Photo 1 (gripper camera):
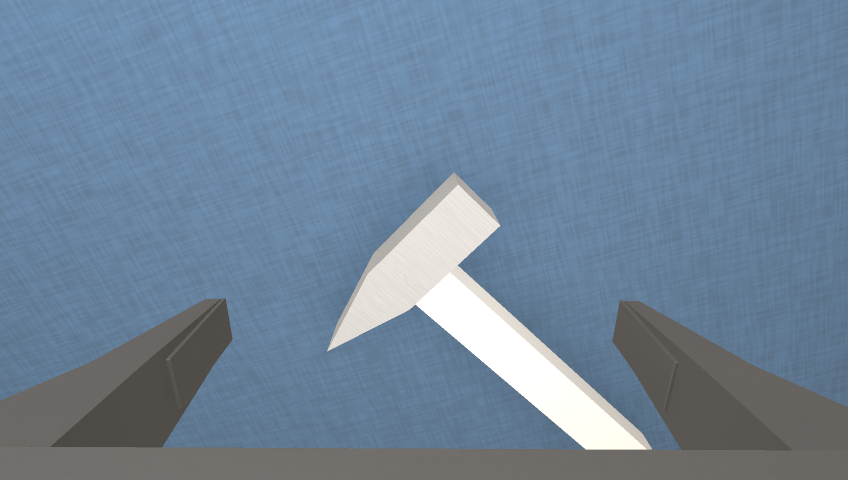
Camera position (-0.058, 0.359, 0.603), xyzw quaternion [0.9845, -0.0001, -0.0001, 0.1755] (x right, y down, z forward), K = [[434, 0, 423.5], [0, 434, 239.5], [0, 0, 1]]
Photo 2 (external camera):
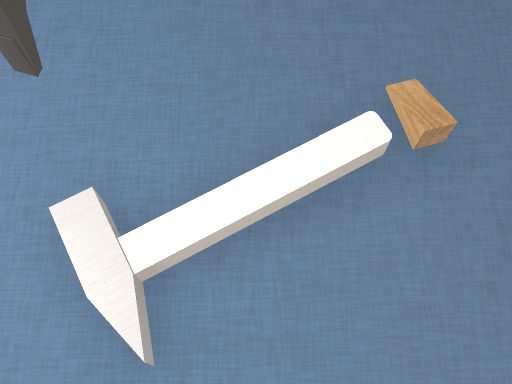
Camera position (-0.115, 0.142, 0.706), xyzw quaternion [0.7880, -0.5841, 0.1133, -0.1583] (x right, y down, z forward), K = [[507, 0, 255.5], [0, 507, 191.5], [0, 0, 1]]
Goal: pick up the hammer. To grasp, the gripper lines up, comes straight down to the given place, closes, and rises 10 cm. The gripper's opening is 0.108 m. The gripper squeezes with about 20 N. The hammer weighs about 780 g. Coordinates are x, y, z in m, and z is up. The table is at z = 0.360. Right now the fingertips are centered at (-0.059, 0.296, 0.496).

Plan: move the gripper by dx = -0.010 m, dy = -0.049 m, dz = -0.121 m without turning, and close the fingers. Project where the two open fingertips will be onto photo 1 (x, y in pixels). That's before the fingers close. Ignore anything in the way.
(313, 284) and (499, 285)

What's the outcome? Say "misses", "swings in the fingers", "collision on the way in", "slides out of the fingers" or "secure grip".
slides out of the fingers
